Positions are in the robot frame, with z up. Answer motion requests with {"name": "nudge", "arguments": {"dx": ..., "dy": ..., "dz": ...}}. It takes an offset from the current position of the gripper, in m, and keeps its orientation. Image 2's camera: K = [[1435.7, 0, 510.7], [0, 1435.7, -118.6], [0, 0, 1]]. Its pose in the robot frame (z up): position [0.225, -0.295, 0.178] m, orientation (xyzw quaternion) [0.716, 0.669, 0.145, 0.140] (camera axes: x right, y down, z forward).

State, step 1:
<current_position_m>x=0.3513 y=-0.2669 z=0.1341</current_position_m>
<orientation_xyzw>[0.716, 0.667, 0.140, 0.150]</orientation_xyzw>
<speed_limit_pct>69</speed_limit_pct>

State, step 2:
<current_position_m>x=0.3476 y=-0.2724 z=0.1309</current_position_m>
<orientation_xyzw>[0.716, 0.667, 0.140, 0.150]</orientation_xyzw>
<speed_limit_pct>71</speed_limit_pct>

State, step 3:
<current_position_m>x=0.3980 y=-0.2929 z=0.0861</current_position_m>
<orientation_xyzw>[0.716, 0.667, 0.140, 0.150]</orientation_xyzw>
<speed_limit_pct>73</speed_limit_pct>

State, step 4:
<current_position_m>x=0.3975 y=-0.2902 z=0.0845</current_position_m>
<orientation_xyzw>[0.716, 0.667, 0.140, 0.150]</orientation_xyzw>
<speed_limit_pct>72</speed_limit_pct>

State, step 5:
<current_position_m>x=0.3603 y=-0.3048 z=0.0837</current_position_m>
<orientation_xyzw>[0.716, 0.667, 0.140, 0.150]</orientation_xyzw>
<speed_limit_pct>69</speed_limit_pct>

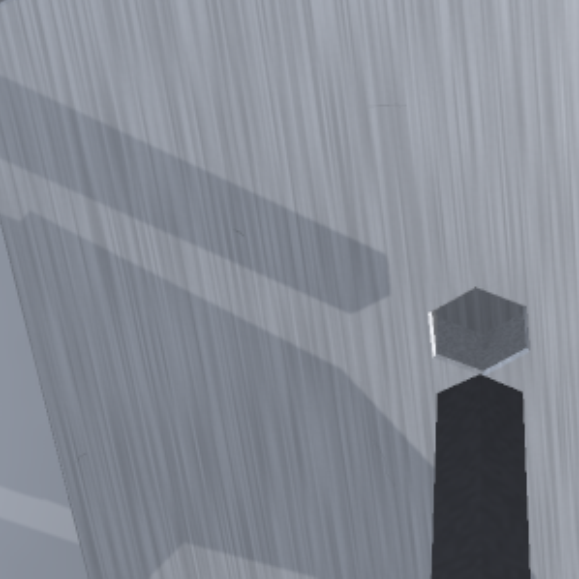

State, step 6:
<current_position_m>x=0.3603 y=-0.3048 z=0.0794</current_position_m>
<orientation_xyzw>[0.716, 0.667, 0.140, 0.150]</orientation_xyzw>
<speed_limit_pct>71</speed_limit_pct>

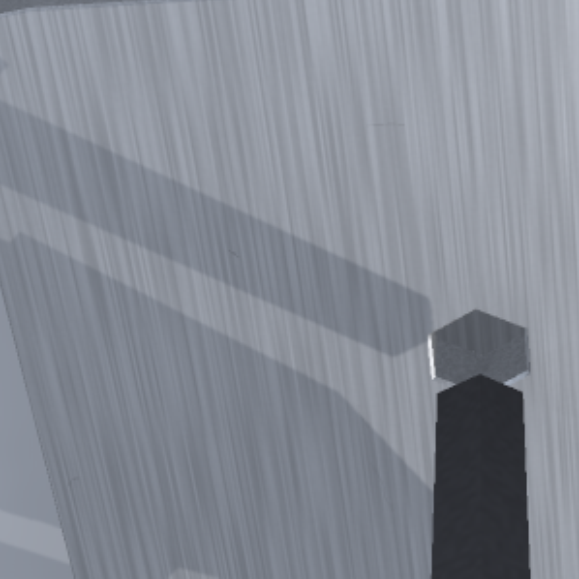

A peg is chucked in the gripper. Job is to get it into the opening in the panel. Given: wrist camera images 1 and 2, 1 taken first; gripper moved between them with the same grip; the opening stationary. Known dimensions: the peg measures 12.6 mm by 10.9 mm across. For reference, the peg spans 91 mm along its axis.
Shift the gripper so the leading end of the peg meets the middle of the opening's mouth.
{"name": "nudge", "arguments": {"dx": -0.0011, "dy": 0.0000, "dz": -0.0084}}
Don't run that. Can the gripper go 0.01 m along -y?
{"name": "nudge", "arguments": {"dx": 0.0000, "dy": -0.0100, "dz": 0.0000}}
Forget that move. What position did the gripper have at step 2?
x=0.3476 y=-0.2724 z=0.1309
